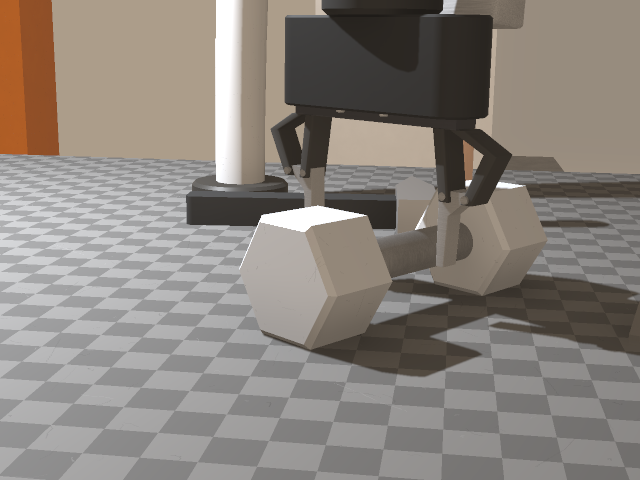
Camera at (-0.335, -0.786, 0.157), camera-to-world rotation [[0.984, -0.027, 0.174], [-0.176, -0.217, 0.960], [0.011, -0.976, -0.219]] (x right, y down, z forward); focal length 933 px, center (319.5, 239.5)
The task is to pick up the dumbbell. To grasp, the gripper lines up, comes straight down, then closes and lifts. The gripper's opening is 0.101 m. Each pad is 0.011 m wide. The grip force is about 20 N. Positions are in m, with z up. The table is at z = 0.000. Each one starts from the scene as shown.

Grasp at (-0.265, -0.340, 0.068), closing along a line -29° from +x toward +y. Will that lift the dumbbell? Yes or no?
No

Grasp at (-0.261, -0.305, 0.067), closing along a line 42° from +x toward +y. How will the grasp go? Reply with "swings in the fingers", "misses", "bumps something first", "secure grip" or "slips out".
misses
